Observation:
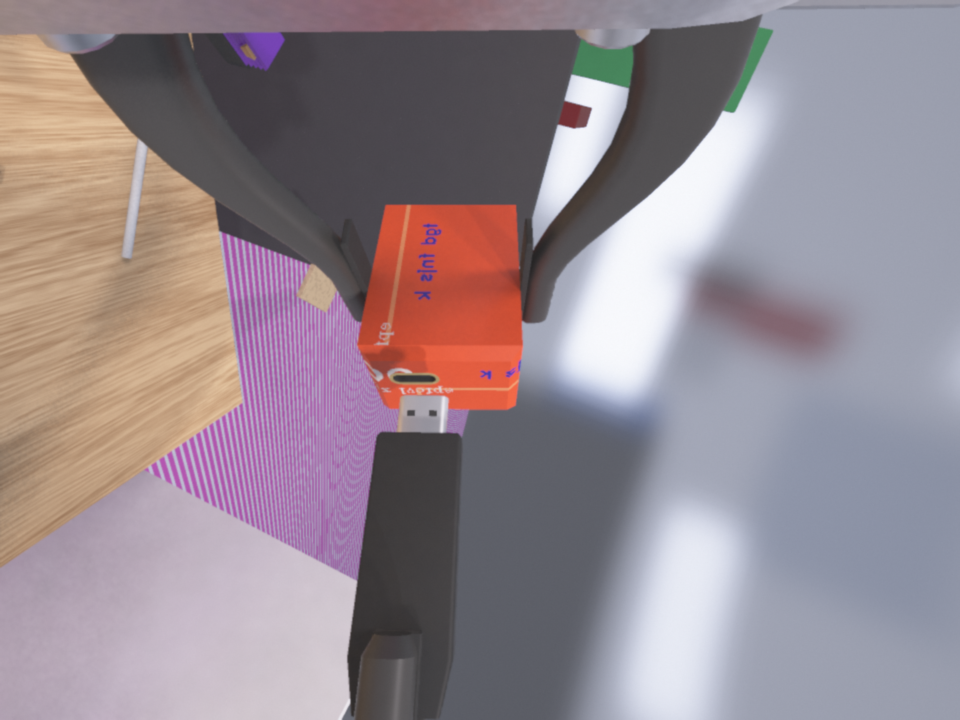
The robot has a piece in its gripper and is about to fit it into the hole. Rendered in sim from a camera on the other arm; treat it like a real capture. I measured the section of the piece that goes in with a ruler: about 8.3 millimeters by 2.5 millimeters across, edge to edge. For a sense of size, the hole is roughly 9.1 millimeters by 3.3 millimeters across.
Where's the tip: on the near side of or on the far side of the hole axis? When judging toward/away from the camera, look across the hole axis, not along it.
near side
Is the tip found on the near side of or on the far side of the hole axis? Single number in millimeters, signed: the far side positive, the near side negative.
-12
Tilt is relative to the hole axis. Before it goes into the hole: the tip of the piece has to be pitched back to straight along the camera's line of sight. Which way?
Away from the lens
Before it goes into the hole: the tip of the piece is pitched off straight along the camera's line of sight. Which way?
Toward the lens
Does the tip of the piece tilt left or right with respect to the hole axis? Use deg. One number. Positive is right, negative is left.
-1
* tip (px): x=424, y=397
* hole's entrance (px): x=414, y=378
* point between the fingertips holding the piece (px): x=402, y=627
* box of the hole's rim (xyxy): [392, 374, 435, 382]
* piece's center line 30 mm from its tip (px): x=407, y=596
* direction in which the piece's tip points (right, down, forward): [0.02, -0.90, 0.45]
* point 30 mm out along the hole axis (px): x=397, y=530
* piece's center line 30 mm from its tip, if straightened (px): x=405, y=596
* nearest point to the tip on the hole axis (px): x=409, y=424
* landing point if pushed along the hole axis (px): x=429, y=347
